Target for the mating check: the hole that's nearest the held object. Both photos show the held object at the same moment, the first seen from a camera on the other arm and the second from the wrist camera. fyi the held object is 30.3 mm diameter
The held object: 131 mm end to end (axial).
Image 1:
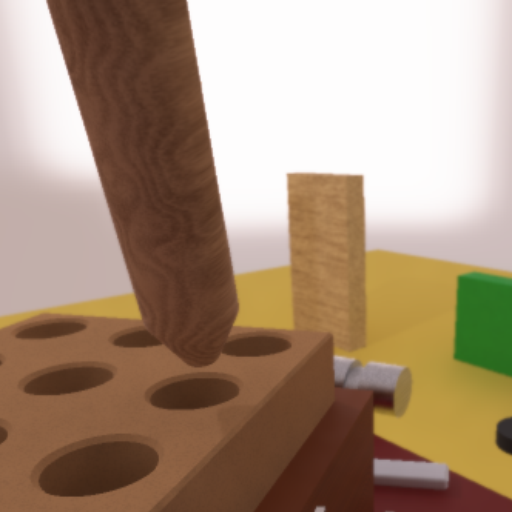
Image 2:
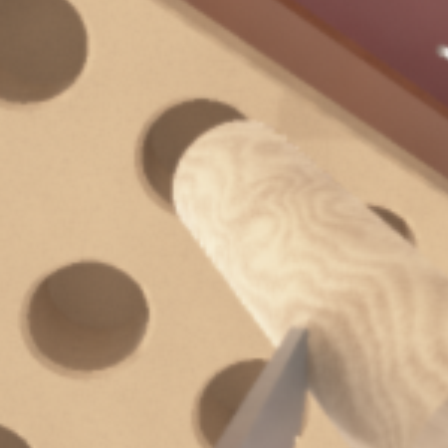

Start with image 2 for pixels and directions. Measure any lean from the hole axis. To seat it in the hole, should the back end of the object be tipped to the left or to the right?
left

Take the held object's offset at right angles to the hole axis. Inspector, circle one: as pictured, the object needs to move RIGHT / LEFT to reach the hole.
Left

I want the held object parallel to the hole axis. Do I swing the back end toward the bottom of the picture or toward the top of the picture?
Up

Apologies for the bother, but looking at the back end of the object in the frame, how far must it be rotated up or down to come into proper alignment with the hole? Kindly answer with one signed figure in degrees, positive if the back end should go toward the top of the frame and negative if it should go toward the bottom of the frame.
+7°

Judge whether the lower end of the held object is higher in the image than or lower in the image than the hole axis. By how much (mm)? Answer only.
Higher, 3.3 mm

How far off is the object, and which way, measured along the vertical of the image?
3.3 mm toward the top
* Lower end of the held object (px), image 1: (201, 355)
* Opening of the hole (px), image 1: (194, 389)
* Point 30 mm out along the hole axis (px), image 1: (184, 307)
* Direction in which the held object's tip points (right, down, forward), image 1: [0.01, 0.76, 0.65]
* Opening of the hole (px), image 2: (202, 157)
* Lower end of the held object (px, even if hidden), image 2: (213, 157)
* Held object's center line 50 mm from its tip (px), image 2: (287, 236)
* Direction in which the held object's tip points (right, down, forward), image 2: [-0.49, -0.28, 0.83]
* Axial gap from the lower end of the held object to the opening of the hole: 13.4 mm
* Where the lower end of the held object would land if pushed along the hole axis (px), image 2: (214, 144)
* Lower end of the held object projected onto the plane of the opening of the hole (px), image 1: (205, 391)
